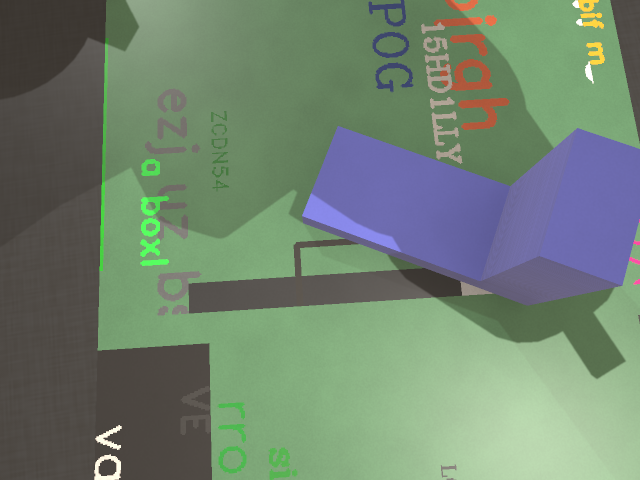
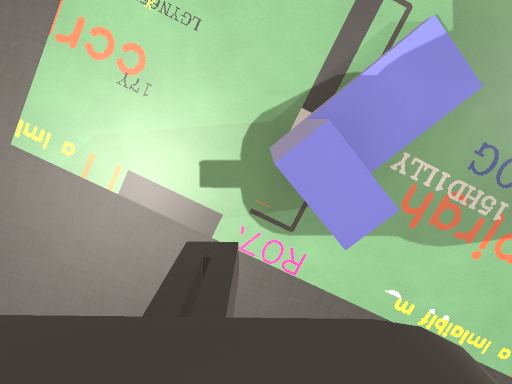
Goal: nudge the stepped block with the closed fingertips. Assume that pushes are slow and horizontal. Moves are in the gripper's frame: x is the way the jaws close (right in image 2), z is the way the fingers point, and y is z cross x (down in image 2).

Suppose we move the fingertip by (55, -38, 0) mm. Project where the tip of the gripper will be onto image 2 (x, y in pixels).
(363, 162)

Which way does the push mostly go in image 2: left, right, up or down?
right

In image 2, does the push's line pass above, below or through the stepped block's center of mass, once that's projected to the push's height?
Through it

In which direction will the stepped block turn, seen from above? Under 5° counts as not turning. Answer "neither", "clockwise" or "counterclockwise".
neither

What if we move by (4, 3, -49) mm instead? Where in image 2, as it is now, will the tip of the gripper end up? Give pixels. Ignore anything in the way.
(205, 342)

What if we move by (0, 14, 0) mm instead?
(213, 292)

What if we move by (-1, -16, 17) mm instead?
(215, 208)

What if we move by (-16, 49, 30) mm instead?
(191, 329)

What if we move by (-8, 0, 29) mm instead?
(204, 234)

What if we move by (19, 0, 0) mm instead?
(261, 259)

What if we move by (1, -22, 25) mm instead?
(221, 190)

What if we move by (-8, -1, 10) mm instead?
(196, 245)
